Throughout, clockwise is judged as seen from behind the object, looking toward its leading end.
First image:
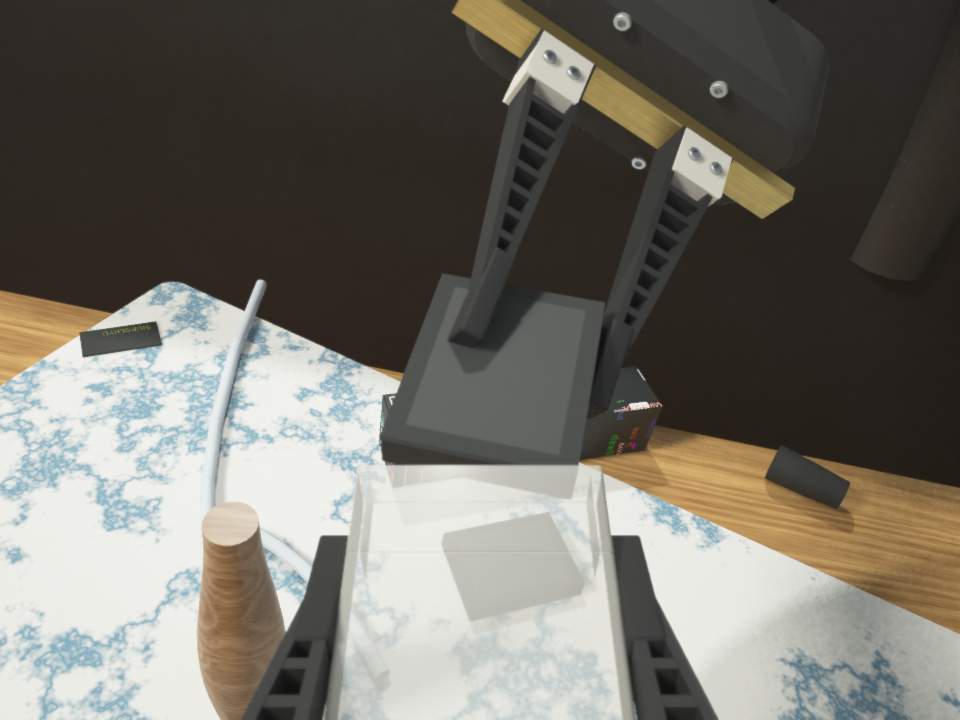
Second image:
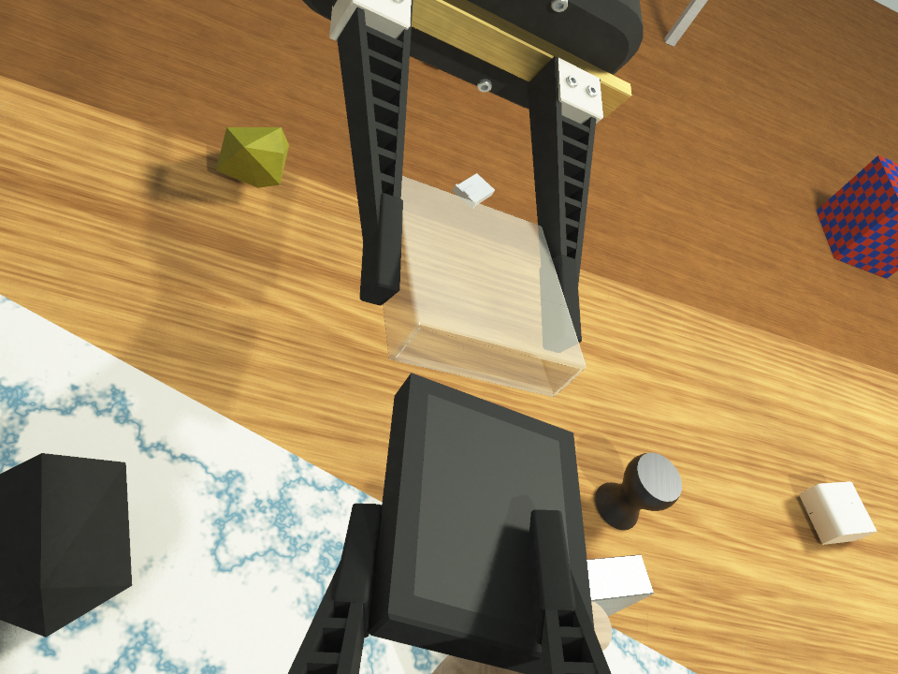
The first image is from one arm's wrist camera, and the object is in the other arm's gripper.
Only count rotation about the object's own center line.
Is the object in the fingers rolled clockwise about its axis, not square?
Yes
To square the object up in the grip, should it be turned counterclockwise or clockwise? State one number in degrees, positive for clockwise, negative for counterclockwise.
-27
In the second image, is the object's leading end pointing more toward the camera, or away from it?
Away
